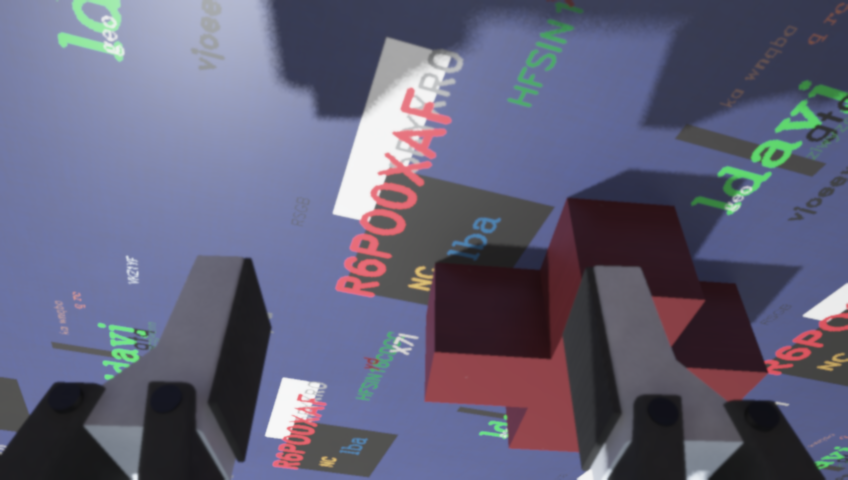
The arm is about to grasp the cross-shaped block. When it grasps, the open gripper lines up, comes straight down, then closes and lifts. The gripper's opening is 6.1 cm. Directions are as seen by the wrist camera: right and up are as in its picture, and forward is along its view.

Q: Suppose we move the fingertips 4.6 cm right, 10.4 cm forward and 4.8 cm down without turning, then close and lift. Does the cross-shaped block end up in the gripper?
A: Yes.
